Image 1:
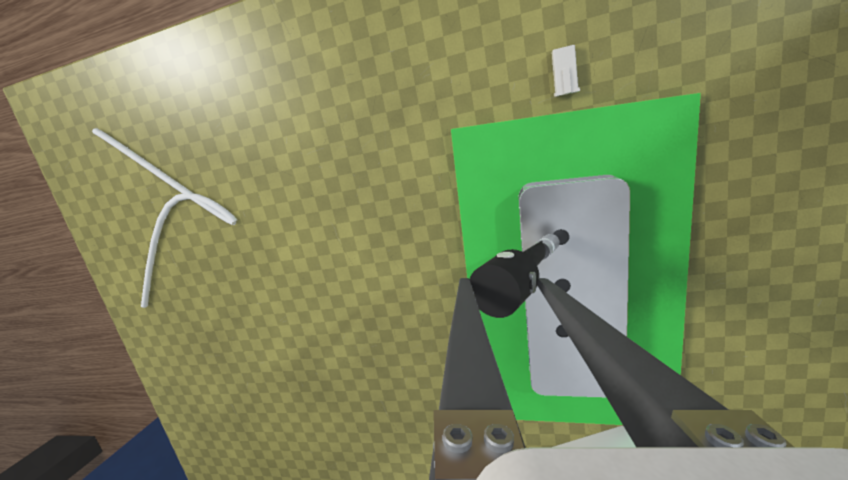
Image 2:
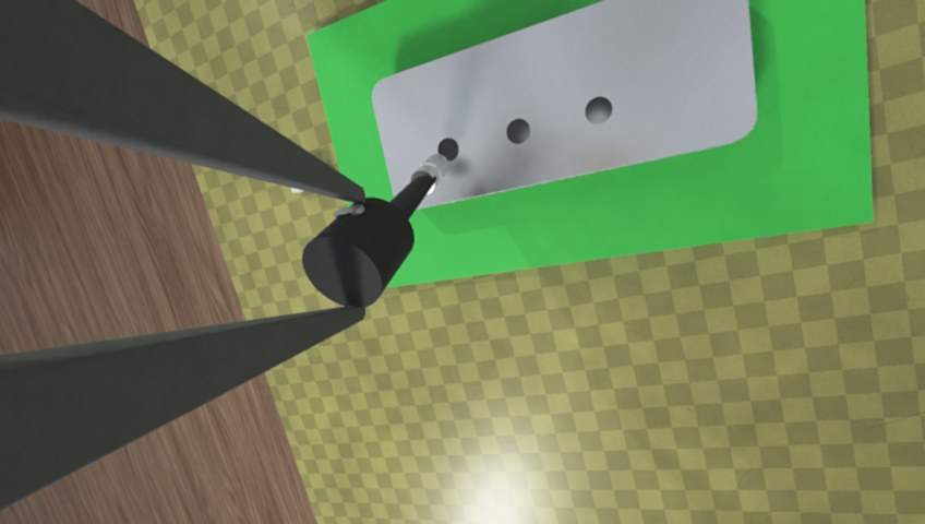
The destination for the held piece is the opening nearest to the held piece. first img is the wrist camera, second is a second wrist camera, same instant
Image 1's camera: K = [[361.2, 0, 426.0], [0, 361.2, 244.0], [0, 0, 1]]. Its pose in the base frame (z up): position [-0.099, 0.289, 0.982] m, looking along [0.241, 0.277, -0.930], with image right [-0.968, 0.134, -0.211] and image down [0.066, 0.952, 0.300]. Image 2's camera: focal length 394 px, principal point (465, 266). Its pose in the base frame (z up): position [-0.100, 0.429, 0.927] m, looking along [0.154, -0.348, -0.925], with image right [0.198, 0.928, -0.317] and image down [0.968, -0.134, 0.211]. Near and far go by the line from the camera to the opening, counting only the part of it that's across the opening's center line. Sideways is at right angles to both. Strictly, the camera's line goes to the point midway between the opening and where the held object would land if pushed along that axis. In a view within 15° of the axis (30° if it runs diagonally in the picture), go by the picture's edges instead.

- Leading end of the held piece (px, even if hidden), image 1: (551, 241)
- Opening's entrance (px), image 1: (560, 237)
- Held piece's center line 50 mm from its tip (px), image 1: (523, 265)
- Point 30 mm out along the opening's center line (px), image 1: (567, 251)
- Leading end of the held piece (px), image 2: (438, 164)
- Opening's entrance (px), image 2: (448, 149)
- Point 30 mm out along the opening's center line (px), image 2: (422, 145)
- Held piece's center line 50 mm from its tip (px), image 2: (394, 214)
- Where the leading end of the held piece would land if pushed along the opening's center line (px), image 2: (448, 165)
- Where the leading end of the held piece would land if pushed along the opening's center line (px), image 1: (548, 236)

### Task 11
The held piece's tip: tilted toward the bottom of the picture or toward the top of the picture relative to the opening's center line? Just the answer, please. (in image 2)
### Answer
Up

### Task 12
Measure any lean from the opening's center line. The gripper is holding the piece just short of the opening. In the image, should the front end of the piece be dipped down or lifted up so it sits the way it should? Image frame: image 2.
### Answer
down

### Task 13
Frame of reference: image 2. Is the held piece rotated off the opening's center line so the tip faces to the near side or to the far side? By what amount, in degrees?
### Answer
Far side, 5°

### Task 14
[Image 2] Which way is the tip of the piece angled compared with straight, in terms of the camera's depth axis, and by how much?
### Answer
Away from the camera, 5°

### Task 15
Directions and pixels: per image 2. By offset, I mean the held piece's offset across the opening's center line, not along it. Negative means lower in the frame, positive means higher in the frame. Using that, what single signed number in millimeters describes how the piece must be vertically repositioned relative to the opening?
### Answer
+7.4 mm

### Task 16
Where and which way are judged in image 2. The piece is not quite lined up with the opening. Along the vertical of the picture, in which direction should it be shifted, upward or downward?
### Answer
Upward

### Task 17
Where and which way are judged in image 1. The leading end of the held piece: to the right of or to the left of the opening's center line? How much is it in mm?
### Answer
Left, 6.6 mm

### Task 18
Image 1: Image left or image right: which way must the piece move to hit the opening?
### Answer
Image right

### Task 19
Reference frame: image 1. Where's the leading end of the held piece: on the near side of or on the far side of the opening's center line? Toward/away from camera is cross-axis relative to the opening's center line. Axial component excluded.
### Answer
Near side

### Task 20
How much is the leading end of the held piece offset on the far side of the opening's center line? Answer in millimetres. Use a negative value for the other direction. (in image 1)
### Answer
-3.7
